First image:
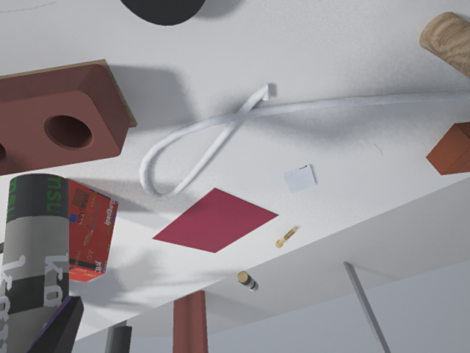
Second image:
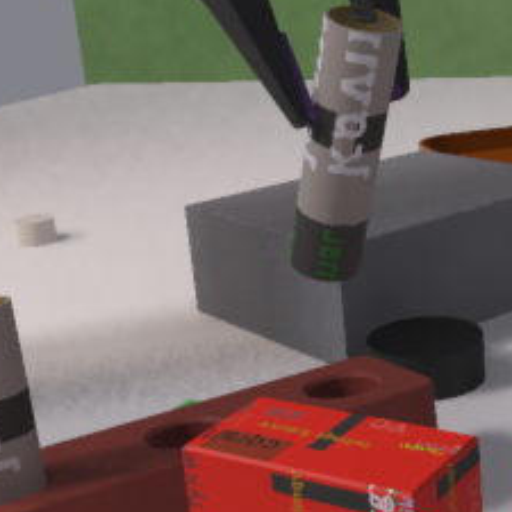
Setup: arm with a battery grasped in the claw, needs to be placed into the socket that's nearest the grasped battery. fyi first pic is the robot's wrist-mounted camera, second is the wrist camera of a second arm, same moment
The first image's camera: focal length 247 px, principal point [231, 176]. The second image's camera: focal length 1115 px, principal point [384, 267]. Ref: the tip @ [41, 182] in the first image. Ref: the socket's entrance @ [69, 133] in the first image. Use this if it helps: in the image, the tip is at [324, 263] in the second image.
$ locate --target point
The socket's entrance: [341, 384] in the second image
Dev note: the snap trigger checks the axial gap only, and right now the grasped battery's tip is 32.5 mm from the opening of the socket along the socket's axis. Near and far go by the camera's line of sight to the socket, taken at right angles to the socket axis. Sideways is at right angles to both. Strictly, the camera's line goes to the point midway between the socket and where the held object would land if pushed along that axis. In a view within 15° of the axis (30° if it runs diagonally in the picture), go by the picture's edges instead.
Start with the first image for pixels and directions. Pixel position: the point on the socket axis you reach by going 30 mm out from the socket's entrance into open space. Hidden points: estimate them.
[43, 177]

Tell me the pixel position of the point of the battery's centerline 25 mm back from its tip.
[38, 247]

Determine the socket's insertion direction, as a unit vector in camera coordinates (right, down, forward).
[-0.12, -0.70, 0.70]

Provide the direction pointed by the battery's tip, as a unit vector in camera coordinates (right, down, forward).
[-0.23, -0.91, 0.34]

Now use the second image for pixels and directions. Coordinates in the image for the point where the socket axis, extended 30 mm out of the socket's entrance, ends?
[326, 273]

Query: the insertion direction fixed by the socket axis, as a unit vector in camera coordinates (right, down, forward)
[0.12, 0.97, 0.21]

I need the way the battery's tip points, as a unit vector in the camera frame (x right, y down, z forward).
[-0.16, 0.85, 0.50]

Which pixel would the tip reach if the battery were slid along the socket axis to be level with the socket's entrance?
[341, 384]

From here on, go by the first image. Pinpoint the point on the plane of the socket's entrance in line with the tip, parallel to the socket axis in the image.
[69, 133]

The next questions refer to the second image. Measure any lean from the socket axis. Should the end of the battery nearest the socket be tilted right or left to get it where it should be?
right

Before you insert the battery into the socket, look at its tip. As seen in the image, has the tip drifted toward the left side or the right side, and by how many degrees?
The left side, 14 degrees

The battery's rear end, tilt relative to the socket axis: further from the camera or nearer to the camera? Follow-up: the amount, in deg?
20° nearer

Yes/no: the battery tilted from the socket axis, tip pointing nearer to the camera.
no

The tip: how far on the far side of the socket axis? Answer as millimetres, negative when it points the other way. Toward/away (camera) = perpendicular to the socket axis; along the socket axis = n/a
0.0

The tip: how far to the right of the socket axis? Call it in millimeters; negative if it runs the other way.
-0.1

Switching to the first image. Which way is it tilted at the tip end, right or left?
left

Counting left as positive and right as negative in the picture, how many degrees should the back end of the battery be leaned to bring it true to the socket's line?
21°
